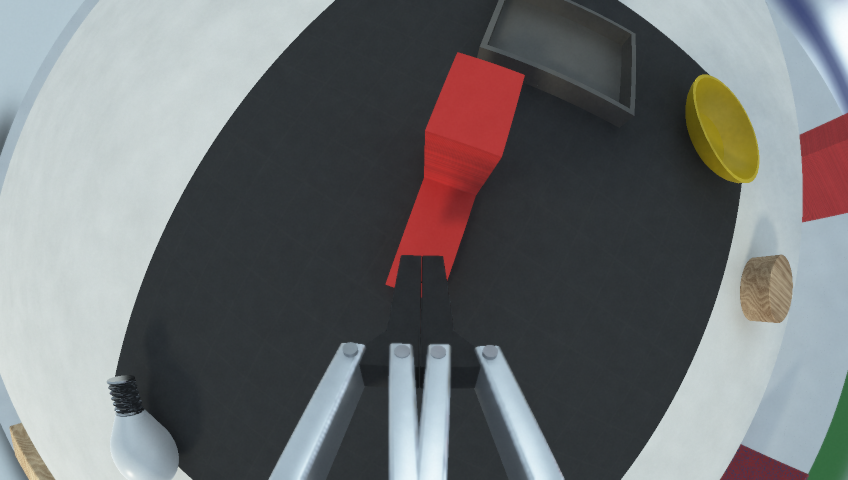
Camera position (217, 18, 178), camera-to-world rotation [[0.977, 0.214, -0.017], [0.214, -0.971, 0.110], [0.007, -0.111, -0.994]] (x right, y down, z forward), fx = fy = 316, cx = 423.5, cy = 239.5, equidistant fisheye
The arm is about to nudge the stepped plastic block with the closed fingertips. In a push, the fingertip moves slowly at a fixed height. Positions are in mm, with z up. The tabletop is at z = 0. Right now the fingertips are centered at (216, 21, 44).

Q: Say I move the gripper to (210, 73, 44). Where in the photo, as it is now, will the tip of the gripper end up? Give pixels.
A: (434, 150)

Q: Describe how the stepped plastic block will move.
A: It slides, and turns clockwise by about 5° (seen from above).
